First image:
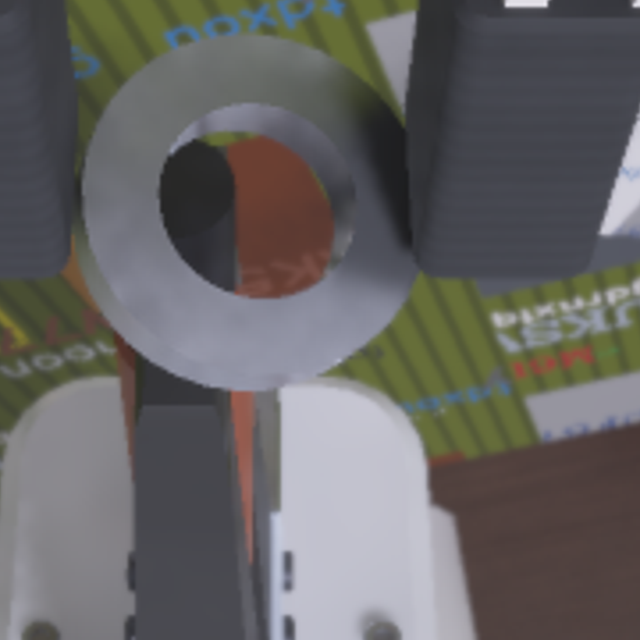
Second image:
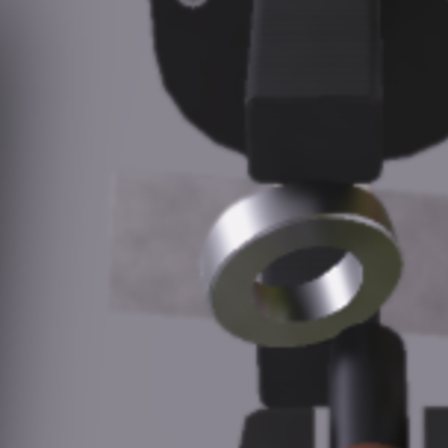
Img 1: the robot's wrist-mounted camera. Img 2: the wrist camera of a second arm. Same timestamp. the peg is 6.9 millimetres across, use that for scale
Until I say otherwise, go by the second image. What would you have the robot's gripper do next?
Swing the held collar's back end 14 degrees right and 13 degrees away from the camera, pivoting on its leading end. Move the held collar 5.5 mm right and 3.6 mm away from the camera. Then guide it straight on.
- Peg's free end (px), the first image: (175, 186)
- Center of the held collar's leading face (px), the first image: (239, 223)
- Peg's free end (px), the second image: (367, 352)
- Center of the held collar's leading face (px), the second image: (307, 285)
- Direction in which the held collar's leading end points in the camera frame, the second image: [0.23, 0.77, -0.59]
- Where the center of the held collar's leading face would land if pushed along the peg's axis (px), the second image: (306, 320)
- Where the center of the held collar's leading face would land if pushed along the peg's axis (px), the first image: (240, 269)

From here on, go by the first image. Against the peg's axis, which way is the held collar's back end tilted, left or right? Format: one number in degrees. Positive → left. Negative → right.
-12
